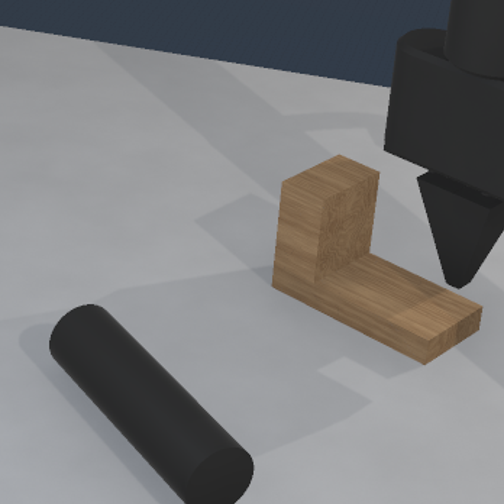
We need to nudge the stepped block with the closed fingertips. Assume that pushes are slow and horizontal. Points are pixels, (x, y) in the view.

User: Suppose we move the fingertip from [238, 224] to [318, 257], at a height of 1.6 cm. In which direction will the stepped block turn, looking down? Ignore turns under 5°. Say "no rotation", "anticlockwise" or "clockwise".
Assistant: no rotation
